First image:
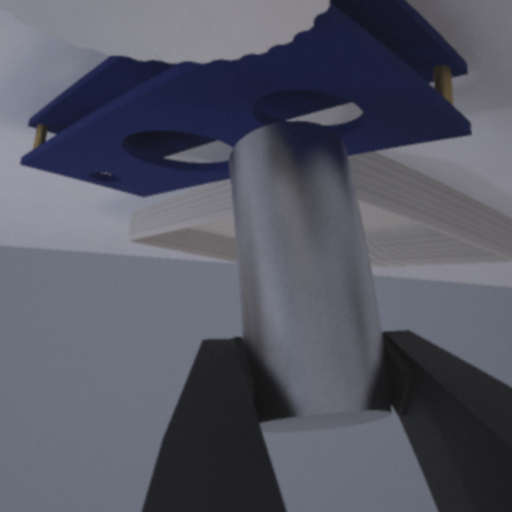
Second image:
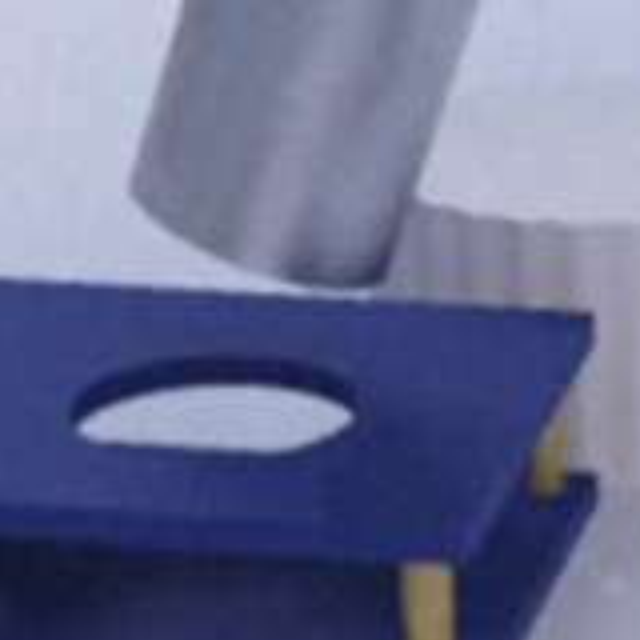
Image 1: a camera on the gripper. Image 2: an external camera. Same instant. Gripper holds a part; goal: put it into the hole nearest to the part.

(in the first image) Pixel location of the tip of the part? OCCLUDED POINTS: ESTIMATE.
(287, 159)

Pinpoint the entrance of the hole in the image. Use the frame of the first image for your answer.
(308, 115)

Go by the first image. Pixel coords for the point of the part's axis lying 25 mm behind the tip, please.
(302, 254)

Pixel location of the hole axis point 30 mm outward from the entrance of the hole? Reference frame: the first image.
(299, 227)

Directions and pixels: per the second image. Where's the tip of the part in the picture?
(258, 226)

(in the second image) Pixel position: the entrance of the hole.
(214, 404)

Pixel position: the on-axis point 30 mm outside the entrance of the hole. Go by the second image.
(193, 112)

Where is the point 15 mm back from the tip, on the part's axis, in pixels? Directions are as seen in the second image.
(302, 89)

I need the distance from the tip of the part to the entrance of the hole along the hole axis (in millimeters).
15.7

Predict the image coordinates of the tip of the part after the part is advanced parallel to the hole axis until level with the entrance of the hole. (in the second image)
(268, 374)

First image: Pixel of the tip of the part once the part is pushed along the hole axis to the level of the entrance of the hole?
(292, 99)

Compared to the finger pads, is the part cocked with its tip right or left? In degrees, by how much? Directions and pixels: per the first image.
0°

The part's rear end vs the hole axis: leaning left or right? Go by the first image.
right

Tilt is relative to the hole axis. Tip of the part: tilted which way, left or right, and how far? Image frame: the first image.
12° to the left

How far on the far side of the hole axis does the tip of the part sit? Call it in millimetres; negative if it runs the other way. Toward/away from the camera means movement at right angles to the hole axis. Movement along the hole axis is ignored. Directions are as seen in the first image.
-9.1

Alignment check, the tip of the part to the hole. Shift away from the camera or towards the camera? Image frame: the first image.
away

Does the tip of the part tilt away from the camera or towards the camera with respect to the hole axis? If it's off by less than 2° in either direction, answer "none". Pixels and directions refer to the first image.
away

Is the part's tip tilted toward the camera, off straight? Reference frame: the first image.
No.
